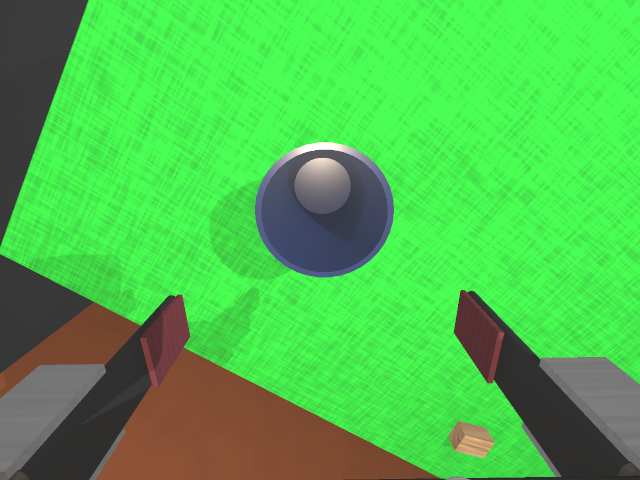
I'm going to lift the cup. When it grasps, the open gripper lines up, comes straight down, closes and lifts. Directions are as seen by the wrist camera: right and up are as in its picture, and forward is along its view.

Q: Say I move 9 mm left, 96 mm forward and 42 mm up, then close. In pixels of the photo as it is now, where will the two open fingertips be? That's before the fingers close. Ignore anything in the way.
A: (238, 212) and (374, 210)

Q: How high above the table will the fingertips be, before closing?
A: 72 mm

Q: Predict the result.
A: A finger hits the cup on the way in.

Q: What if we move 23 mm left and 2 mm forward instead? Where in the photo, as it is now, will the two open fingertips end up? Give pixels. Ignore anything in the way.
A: (117, 315) and (382, 311)

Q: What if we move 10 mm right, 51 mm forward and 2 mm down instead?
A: (253, 293) and (430, 290)

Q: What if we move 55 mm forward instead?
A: (234, 288) and (407, 285)

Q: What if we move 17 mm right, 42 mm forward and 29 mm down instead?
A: (263, 355) and (451, 352)

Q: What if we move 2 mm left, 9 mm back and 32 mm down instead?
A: (168, 430) and (464, 426)

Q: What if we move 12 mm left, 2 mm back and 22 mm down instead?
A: (144, 387) and (420, 383)

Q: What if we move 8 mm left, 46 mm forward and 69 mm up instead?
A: (212, 146) and (395, 143)
